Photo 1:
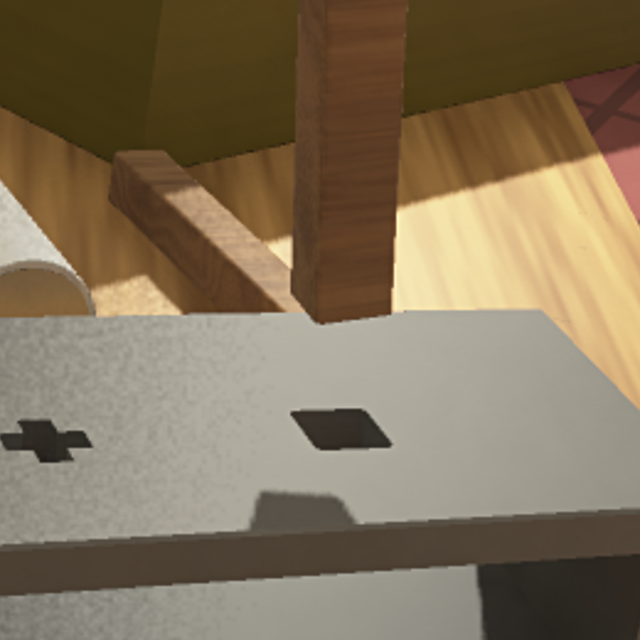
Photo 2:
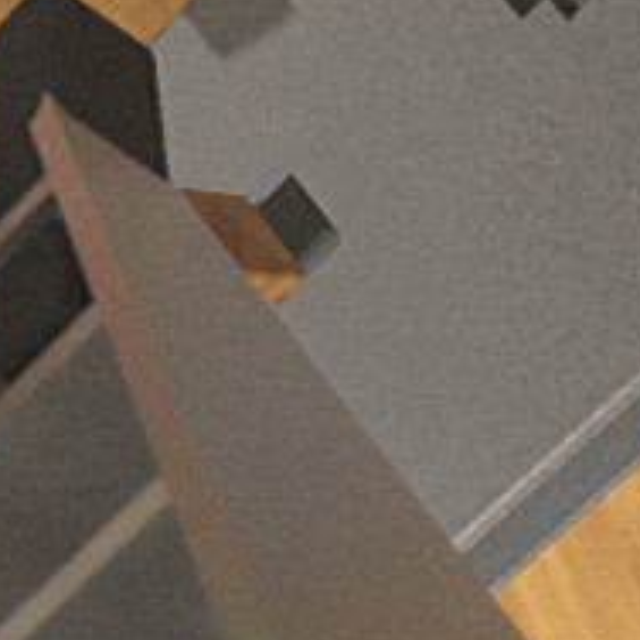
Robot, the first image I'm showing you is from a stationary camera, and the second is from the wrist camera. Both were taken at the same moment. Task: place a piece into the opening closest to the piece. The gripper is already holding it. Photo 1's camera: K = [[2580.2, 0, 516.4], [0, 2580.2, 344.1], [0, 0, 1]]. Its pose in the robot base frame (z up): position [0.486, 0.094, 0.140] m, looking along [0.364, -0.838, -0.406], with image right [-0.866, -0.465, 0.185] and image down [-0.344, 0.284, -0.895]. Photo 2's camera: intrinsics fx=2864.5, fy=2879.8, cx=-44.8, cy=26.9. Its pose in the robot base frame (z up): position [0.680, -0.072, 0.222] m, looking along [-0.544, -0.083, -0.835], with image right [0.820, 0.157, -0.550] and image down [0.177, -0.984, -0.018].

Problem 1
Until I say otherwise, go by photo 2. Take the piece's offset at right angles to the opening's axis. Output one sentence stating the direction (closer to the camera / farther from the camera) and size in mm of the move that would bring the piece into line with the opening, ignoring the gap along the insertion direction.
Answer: Move it 3 mm farther from the camera.
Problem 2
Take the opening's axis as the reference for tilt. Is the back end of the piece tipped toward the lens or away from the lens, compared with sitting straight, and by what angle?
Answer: Toward the lens, 6°
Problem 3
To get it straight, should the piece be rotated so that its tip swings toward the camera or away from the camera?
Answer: Toward the camera
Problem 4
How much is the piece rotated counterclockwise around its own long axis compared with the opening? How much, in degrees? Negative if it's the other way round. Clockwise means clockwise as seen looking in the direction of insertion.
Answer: 0
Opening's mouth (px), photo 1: (341, 429)
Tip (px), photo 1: (341, 302)
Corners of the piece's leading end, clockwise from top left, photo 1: (288, 290), (364, 280), (394, 314), (316, 325)
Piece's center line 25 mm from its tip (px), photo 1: (350, 52)
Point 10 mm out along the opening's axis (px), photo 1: (358, 334)
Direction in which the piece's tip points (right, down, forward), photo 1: [-0.07, 0.89, 0.45]
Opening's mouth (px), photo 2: (275, 233)
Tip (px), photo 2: (234, 268)
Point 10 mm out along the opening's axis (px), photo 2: (212, 239)
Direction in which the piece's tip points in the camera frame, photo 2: [0.46, 0.10, 0.88]
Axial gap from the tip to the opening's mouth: 12 mm
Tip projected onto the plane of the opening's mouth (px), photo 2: (309, 260)
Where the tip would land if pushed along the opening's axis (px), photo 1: (321, 413)
